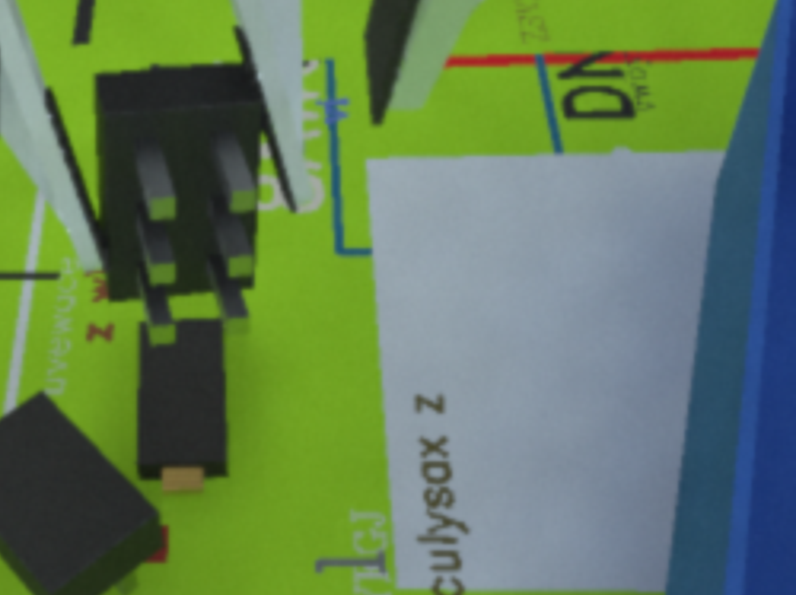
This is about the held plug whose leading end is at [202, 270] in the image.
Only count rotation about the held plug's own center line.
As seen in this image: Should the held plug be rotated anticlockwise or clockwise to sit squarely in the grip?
Anticlockwise

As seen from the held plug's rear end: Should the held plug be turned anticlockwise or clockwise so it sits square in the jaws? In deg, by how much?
Clockwise, 15.4°

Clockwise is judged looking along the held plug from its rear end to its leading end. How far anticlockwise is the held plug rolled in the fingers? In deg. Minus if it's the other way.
+15.4

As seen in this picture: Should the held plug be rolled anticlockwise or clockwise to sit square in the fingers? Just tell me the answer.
Anticlockwise
